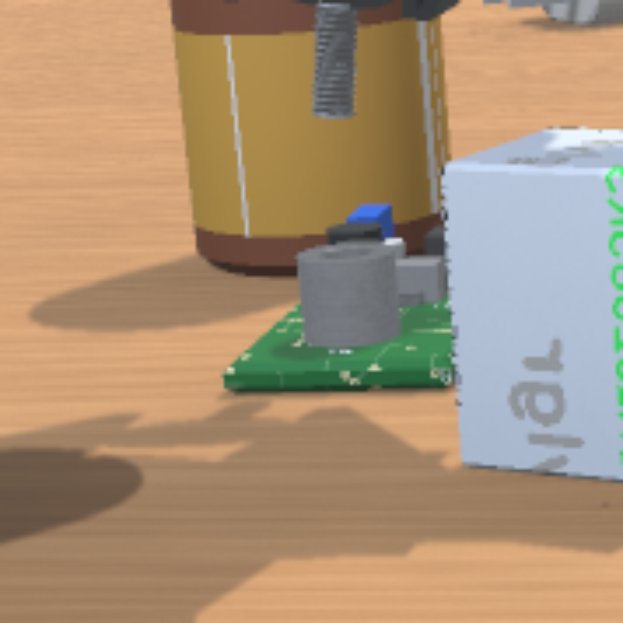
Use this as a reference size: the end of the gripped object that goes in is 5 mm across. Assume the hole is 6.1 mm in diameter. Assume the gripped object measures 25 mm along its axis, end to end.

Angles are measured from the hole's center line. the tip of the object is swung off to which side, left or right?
left
